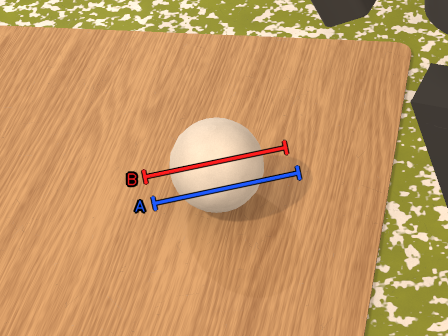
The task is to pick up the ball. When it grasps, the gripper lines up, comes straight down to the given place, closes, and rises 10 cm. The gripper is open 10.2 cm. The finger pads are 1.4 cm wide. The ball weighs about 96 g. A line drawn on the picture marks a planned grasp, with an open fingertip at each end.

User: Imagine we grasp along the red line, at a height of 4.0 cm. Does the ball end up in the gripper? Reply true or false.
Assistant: true
